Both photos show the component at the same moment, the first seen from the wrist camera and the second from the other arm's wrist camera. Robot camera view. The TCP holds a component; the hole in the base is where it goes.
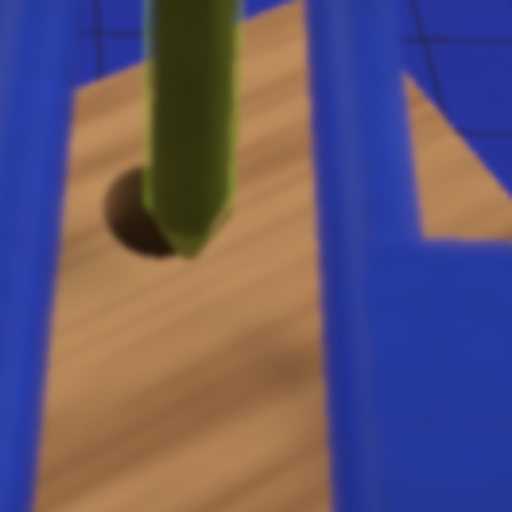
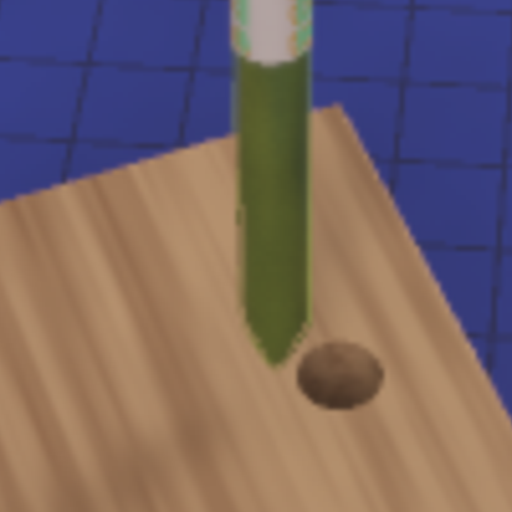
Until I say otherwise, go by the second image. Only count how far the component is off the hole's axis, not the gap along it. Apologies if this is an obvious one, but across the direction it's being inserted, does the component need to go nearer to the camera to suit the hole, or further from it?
further
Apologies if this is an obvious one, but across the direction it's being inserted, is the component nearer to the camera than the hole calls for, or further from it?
nearer
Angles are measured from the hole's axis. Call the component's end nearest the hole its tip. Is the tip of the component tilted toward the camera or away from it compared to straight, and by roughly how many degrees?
Toward the camera, 6°
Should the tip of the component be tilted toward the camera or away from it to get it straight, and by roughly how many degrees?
Away from the camera, 6°
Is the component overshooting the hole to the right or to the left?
left
